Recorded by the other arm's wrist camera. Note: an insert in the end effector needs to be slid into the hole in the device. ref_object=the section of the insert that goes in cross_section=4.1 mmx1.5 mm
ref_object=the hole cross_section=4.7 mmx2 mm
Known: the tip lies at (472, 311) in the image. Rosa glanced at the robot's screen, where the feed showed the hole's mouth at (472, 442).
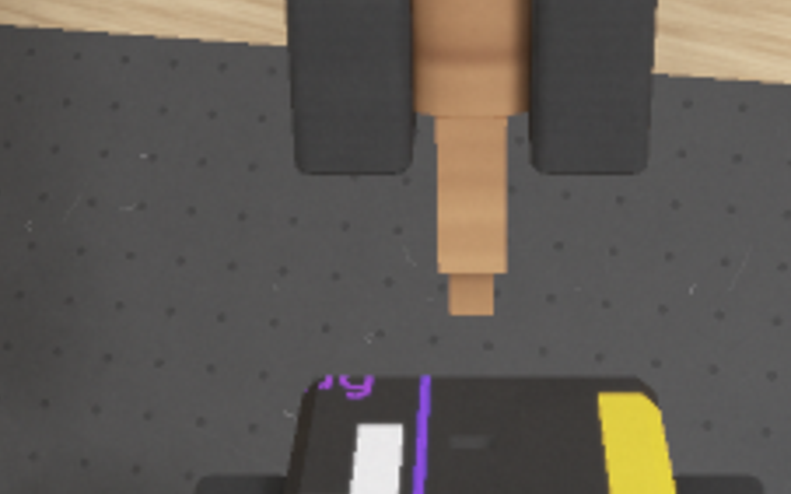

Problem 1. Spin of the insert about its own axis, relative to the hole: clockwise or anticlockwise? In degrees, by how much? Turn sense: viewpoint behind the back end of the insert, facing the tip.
Unclear from this view: probably between 29 degrees clockwise and 8 degrees anticlockwise. I'd look again from closer, or from another side.

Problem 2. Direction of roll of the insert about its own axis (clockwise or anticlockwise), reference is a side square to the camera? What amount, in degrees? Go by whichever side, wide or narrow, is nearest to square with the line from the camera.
Unclear from this view: probably between 17 degrees clockwise and 19 degrees anticlockwise. I'd look again from closer, or from another side.

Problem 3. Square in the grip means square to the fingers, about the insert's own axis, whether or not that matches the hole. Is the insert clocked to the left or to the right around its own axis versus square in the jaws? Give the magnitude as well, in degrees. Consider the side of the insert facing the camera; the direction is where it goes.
Unclear from this view: probably between 10 degrees left and 26 degrees right. I'd look again from closer, or from another side.

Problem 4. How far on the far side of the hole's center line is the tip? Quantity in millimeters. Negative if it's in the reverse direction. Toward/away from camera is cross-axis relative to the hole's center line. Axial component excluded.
0.0
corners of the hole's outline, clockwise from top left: (449, 436), (495, 436), (495, 447), (449, 447)
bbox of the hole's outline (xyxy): [449, 436, 495, 447]
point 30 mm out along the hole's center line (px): (471, 164)
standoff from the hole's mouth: 14.9 mm
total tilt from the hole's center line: 0 degrees
